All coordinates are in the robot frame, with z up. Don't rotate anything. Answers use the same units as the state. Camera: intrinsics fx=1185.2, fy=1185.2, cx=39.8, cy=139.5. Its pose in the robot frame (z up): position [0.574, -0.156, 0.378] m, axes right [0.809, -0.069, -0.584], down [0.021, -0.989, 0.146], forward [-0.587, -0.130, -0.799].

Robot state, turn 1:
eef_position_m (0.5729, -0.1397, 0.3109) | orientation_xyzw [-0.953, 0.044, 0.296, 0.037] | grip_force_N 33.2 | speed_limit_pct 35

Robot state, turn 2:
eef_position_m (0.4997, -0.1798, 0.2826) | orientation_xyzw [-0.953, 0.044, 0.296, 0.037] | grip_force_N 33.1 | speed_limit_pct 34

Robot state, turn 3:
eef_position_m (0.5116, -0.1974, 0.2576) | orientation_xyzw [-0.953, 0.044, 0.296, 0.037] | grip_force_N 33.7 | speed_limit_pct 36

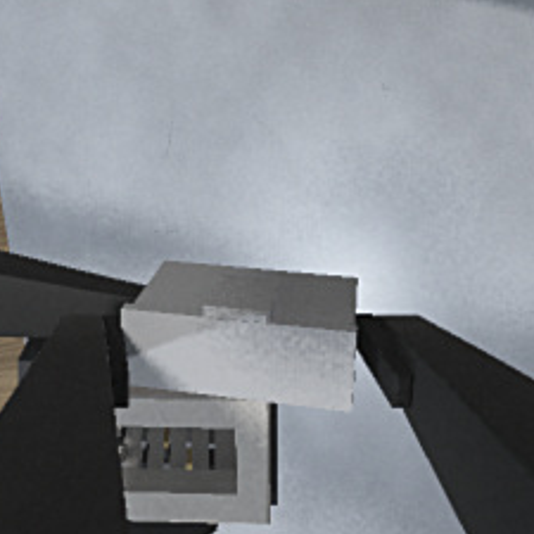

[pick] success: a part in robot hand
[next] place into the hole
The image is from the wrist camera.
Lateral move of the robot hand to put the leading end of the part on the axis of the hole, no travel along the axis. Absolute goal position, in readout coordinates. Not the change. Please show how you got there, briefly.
Now at (0.5116, -0.1974, 0.2576)
Move by (-0.0140, -0.0218, 0.0074)
x: 0.5116 - 0.0140 = 0.4976
y: -0.1974 - 0.0218 = -0.2192
z: 0.2576 + 0.0074 = 0.2650
Final answer: (0.4976, -0.2192, 0.2650)
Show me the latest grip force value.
33.7 N
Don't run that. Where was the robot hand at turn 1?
(0.5729, -0.1397, 0.3109)
